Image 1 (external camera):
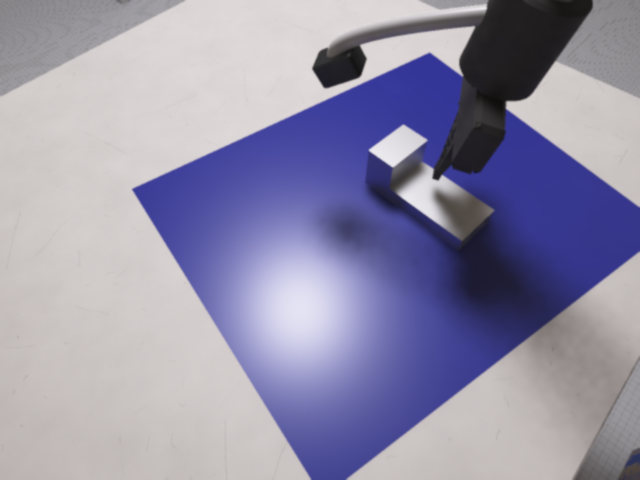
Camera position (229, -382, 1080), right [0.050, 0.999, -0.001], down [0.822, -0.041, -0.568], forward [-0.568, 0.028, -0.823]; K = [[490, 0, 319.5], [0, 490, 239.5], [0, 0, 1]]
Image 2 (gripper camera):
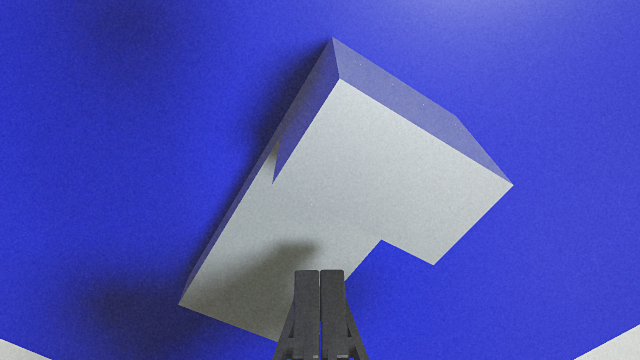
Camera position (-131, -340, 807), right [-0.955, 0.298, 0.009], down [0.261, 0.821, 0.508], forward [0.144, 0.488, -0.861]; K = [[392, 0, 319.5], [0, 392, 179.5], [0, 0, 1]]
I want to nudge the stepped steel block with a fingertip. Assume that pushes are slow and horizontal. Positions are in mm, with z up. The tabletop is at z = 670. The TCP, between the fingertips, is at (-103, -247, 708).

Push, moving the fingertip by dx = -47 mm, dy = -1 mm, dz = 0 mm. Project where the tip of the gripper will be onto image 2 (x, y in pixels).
(456, 240)

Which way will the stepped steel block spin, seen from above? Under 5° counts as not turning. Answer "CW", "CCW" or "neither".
neither

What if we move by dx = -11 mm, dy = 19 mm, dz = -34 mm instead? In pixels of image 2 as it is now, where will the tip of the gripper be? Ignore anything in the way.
(355, 244)

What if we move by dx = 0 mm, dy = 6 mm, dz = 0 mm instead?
(324, 286)

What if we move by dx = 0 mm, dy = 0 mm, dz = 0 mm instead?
(318, 275)
